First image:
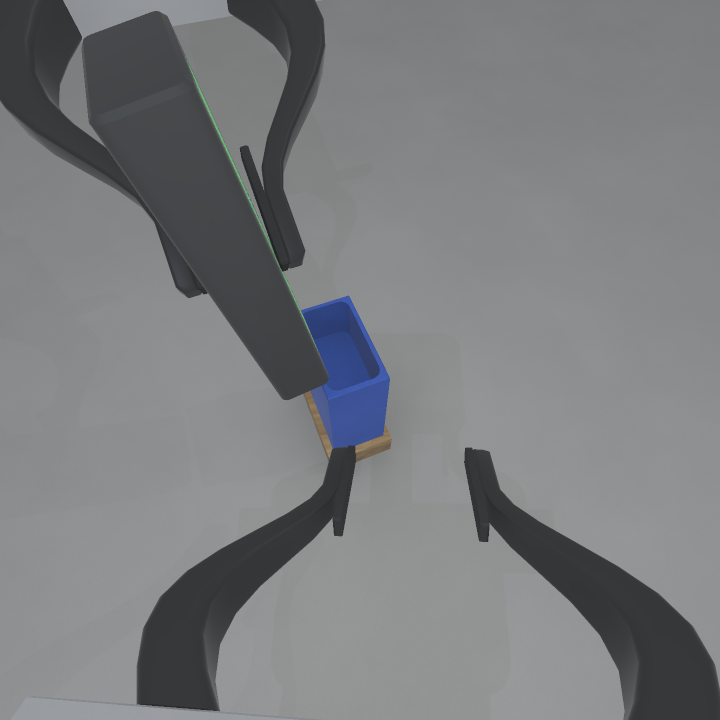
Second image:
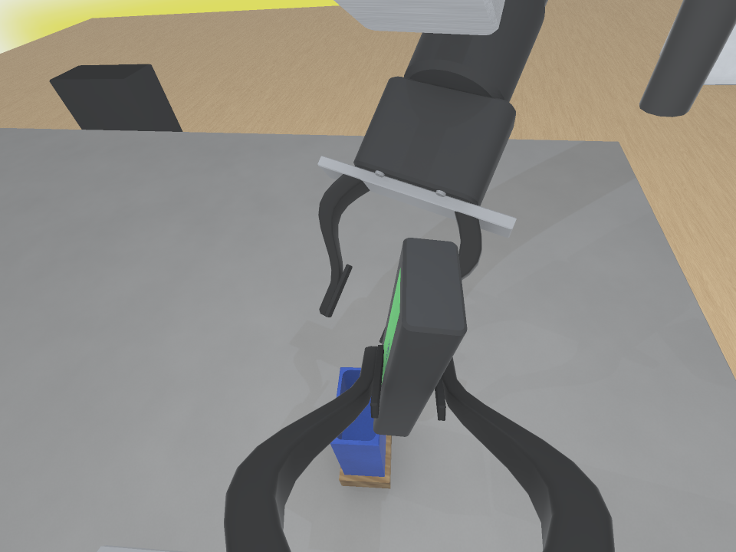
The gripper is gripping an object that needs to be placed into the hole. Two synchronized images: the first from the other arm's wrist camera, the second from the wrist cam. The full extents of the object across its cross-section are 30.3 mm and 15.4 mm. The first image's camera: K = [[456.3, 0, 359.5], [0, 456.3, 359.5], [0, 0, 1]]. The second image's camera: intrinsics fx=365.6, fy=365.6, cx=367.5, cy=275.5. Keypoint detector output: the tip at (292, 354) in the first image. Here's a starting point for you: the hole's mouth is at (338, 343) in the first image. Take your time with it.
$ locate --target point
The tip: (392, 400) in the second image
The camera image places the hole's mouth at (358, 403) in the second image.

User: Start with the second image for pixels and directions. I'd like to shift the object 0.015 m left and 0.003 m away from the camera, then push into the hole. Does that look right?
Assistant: No. Tilt the object's rear end 7.9° left and 5.5° away from the camera, pivoting on its tip. Then make that move, and push it straight in.
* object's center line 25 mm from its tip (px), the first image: (265, 305)
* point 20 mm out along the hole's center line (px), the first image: (336, 305)
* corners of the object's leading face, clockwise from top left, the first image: (261, 330), (299, 314), (328, 381), (285, 400)
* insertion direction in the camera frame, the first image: [0.00, 0.52, 0.86]
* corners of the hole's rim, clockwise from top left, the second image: (343, 369), (379, 370), (375, 441), (334, 439)
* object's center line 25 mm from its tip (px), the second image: (400, 377)
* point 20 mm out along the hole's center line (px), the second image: (353, 382)
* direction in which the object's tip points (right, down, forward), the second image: [-0.07, 0.62, 0.78]
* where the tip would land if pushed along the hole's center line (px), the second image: (392, 402)
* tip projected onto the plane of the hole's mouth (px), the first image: (294, 359)
